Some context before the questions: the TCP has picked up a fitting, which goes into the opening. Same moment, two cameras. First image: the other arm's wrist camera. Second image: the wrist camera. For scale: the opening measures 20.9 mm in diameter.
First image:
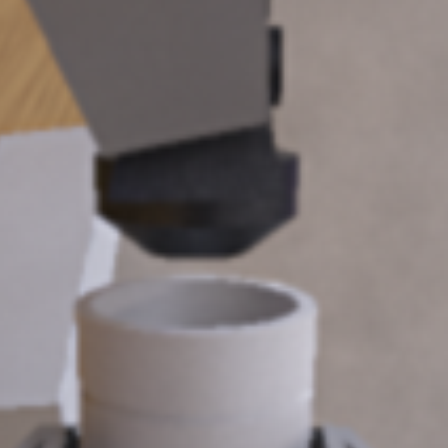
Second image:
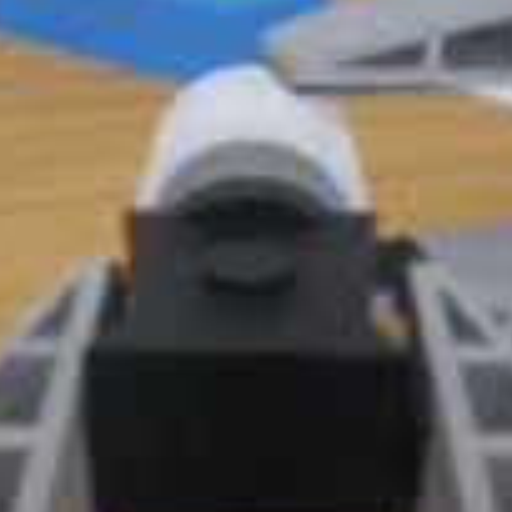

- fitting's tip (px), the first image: [195, 250]
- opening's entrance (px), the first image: [195, 301]
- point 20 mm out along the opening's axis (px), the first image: [196, 103]
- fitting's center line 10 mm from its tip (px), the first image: [196, 151]
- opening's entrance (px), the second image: [251, 237]
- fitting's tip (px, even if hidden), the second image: [250, 257]
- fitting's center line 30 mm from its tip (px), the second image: [245, 414]
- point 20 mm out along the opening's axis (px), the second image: [248, 325]
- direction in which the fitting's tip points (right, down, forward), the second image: [0.04, -0.51, 0.86]
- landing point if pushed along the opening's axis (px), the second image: [251, 236]
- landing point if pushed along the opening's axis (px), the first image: [195, 301]
